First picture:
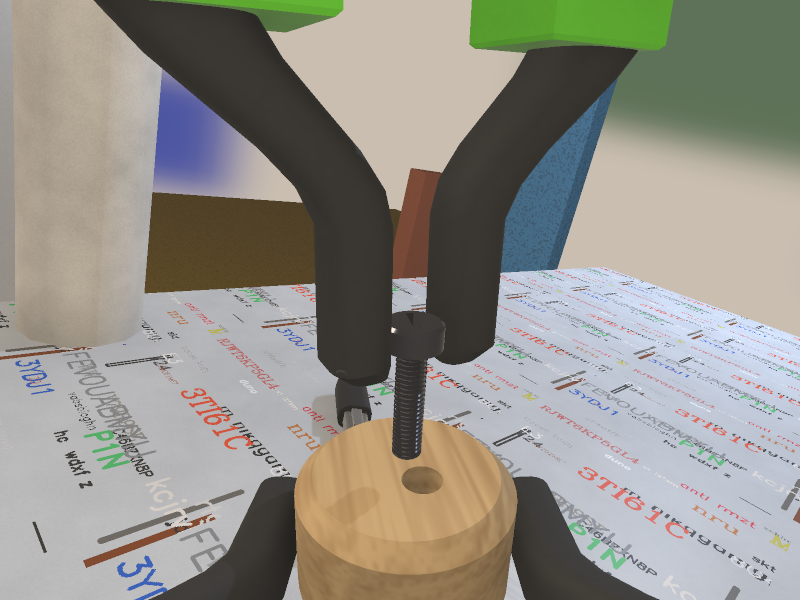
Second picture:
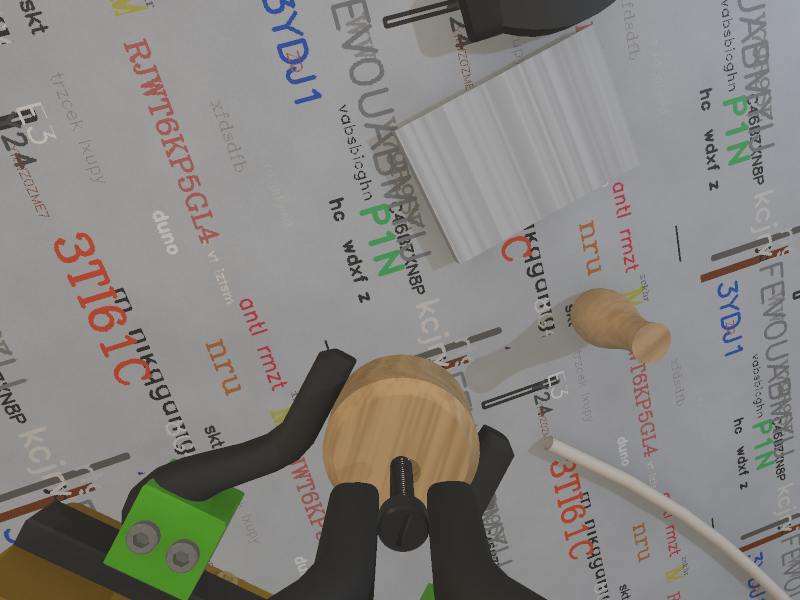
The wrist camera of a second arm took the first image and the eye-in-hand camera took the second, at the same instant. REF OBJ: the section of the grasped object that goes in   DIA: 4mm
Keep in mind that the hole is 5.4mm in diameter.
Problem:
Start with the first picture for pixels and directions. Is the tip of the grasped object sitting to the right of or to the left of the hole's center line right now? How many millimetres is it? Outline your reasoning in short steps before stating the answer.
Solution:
Tip at [406, 451], hole at [422, 479]
Gap along the axis ≈ 2.8 mm
Pushed straight in, it lands at [405, 468]
Its miss has a component of 17.1 px to the left
Scale that way ≈ 7.62 px/mm
Offset = 17.1 / 7.62 = 2.2 mm
Answer: left, 2.2 mm
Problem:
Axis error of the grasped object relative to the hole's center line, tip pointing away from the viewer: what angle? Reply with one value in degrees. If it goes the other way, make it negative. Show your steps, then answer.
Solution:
If it were straight, the grasped object would be seen about 54° from end-on
It's seen about 54° from end-on
Its tail end leans 54 - 54 = 0°
Answer: 0
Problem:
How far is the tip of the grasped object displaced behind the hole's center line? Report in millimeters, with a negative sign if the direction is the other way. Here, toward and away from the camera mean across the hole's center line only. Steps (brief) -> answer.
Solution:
The first picture: tip at [406, 451], hole at [422, 479]
The second picture: tip at [400, 465], hole at [405, 471]
Let g be the gap along the axis, d the offset away from the first picture's camera, and s the offset to the right in the first picture
s ≈ -2.2 mm
In the first picture it looks 3.4 mm out along the axis: 0.78 g + 0.63 d + 0.01 s = 3.4
In the second picture it looks -1.1 mm out along the axis: 0.5 g - 0.74 d + 0.46 s = -1.1
Solving: g = 2.8 mm, d = 2.0 mm
Answer: +2.0
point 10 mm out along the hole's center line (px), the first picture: [425, 413]
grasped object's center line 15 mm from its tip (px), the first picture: [412, 347]
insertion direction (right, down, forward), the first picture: [-0.03, 0.94, 0.34]
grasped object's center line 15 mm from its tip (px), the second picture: [403, 516]
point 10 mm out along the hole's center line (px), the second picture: [406, 503]
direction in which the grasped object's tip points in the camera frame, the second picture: [-0.03, -0.20, 0.98]
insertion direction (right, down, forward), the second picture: [-0.01, -0.20, 0.98]
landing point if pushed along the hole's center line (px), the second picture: [400, 457]
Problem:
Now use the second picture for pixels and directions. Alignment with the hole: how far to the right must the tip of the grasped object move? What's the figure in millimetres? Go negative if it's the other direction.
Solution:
+0.9
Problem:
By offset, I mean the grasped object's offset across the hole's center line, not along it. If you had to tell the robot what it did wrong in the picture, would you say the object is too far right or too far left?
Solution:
I'd say it's too far left.
